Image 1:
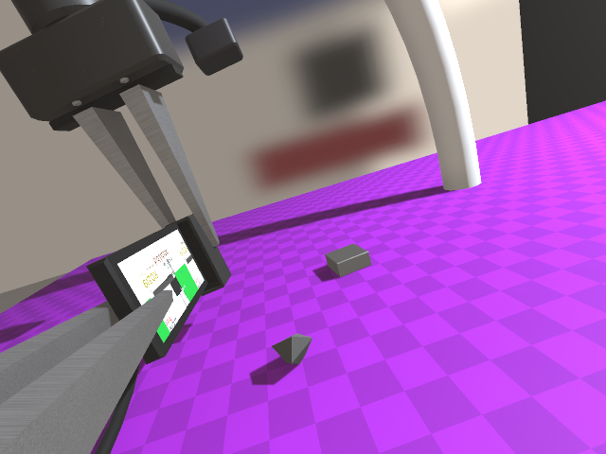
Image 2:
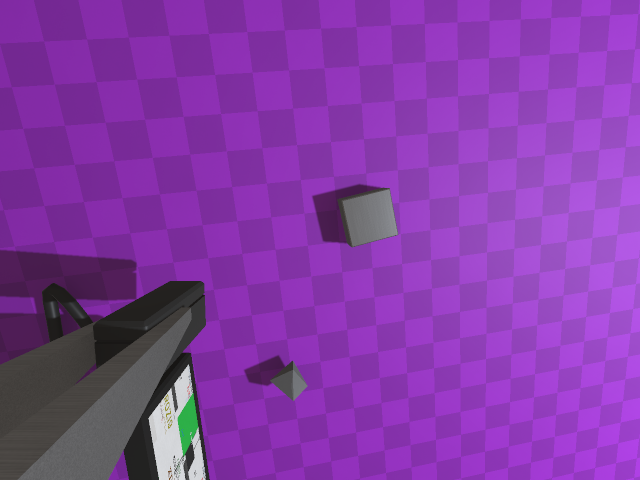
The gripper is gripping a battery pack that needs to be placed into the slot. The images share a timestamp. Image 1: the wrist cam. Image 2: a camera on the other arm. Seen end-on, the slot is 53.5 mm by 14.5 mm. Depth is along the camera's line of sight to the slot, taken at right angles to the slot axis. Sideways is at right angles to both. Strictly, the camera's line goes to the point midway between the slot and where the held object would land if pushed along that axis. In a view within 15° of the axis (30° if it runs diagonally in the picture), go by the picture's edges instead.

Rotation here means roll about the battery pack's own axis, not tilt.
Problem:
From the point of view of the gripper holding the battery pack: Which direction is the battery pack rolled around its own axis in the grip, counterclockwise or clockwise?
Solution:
Counterclockwise

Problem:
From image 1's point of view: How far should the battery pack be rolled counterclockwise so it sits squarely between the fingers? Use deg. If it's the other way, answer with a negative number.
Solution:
-23

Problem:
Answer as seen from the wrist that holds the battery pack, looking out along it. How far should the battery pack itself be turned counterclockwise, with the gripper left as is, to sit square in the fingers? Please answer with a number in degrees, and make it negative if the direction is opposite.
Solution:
-23

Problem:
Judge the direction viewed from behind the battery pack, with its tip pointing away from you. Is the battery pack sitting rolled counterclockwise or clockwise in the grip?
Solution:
Counterclockwise
